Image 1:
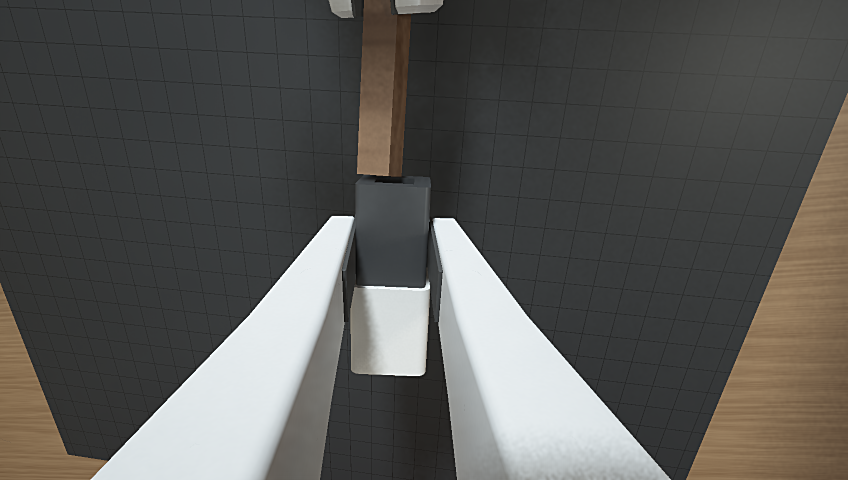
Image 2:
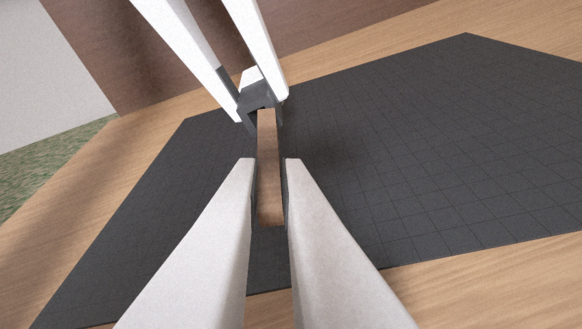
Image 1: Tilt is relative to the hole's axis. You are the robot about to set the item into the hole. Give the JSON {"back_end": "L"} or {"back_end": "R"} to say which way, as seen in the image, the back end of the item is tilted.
{"back_end": "R"}
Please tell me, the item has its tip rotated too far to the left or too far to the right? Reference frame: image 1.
Too far to the left.
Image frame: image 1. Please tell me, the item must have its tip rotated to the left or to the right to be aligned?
To the right.
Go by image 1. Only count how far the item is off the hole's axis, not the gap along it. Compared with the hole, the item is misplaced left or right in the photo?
Left
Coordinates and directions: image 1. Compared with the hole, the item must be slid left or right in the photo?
Right
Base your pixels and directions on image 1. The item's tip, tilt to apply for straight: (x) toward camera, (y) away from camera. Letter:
y
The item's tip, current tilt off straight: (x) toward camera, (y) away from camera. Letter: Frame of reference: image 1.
x
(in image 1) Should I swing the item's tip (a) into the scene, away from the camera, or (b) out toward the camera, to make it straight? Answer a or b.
a
